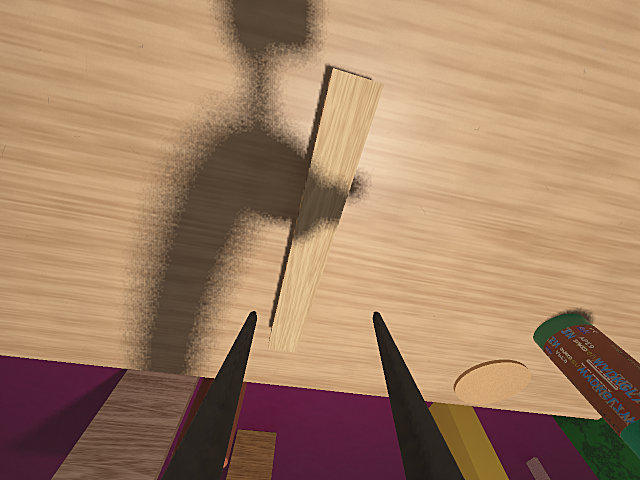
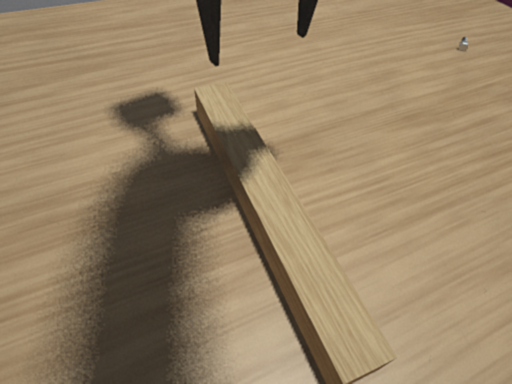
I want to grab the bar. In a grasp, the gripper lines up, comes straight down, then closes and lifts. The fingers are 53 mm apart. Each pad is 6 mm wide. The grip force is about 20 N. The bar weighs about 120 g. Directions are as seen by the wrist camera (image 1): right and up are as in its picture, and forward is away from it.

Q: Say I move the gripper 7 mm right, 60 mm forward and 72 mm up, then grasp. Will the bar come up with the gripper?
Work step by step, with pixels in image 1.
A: Open fingertips: (288, 186) and (364, 186)
Their height above the table: 22 mm
Way in: clear.
The fingers overlap it by 4 mm from their tips.
Width at the pads: 31 mm
Once gripped, the pads press on it about 15° from head-on.
Weight: about 120 g
Center of mass: (309, 245), 55 mm horizontally from the middle of where it's gripped
The pads can hold that.
Answer: Yes
